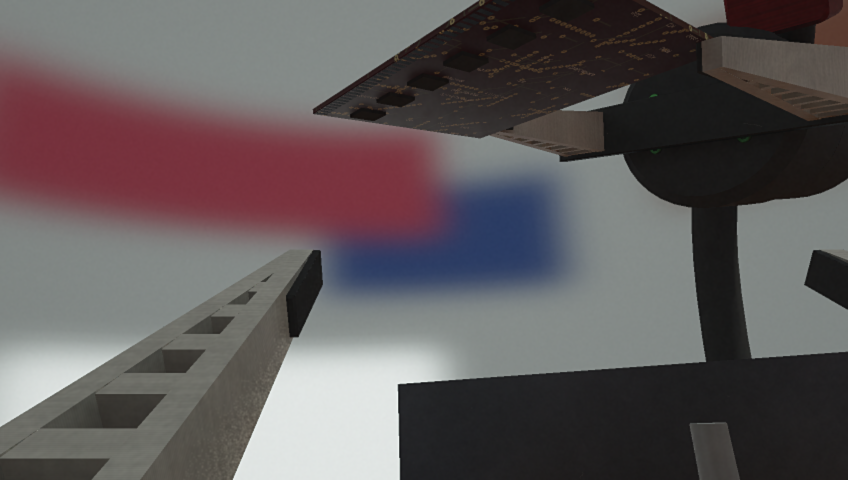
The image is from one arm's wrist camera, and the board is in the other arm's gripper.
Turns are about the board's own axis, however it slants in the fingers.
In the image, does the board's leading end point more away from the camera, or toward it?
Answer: toward
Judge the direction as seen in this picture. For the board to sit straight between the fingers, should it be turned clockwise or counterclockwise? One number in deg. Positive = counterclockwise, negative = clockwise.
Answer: -6
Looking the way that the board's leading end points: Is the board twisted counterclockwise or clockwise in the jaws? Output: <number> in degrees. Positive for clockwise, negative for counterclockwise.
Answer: 6
